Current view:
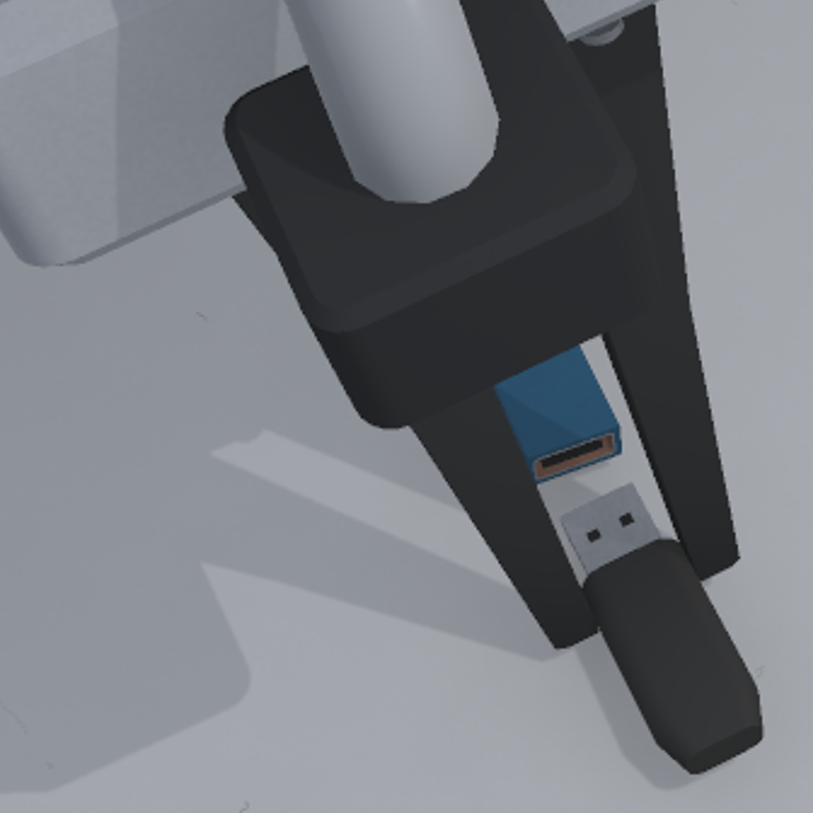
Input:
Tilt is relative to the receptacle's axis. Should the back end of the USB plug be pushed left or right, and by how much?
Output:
Left, 2°

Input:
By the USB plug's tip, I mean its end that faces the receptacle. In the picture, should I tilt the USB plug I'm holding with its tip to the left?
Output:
No

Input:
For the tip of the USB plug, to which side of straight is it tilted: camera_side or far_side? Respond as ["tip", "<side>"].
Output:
["tip", "far_side"]

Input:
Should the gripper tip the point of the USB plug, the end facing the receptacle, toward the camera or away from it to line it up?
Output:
Toward the camera

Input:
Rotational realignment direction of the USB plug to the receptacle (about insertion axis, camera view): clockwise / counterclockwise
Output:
clockwise
